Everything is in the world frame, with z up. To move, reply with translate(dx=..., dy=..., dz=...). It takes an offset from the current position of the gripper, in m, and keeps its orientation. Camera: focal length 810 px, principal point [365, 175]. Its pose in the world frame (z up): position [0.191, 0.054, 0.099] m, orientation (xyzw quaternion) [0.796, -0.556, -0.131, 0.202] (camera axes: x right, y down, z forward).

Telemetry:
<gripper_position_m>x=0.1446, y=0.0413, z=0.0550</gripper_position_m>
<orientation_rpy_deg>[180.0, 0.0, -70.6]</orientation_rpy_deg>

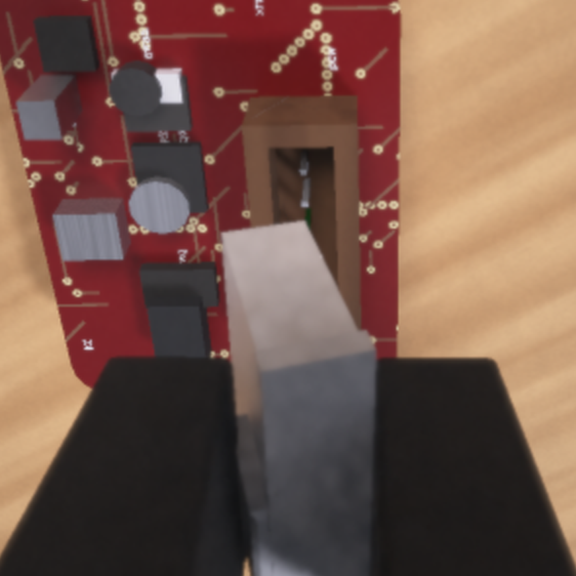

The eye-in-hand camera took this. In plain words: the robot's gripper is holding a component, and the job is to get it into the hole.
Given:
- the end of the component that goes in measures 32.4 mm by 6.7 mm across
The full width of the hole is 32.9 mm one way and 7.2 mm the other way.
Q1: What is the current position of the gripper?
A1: x=0.1446, y=0.0413, z=0.0550

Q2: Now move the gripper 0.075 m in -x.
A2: translate(dx=-0.0750, dy=0.0000, dz=0.0000)
